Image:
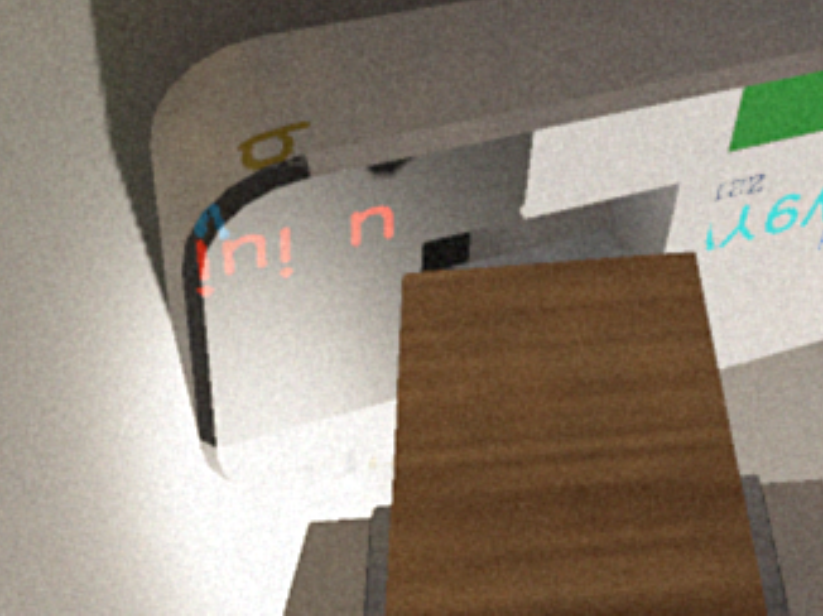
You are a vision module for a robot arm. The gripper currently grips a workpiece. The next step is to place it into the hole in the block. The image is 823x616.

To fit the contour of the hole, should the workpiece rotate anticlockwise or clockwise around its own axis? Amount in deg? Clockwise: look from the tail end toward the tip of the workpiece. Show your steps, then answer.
Across its tip, its midline runs from (428, 337) to (679, 317)
Matched to the hole, that would run from (427, 326) to (678, 329)
So it's rolled about 7° anticlockwise
Answer: Clockwise, 7°
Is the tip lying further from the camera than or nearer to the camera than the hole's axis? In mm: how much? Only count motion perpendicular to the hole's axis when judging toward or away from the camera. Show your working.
Tip at (554, 327), hole at (546, 279)
Gap along the axis ≈ 12.1 mm
Pushed straight in, it lands at (505, 225)
Its miss has a component of 67.4 px nearer to the camera
Scale that way ≈ 6.41 px/mm
Offset = 67.4 / 6.41 = 10.5 mm
Answer: Nearer, 10.5 mm
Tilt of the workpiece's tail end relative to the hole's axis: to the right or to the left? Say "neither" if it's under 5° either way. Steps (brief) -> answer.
Tip at (554, 327)
20 mm back along its center line: (568, 530)
If it were straight, that would be at (652, 534)
The difference has a component of 73.0 px to the left
At about 13.69 px/mm, that's 73.0 / 13.69 = 5.3 mm
Its tail end leans asin(5.3 / 20) = 15° that way, so its tip points to the right
Answer: Left
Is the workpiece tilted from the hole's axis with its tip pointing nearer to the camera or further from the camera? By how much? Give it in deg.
Further, 13°
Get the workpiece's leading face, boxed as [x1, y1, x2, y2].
[419, 252, 679, 398]
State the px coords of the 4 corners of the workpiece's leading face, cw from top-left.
(419, 272), (679, 252), (679, 378), (437, 398)
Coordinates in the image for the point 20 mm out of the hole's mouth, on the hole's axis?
(630, 453)
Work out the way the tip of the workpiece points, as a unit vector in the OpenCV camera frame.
[-0.06, -0.55, 0.83]
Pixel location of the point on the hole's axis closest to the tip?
(595, 380)
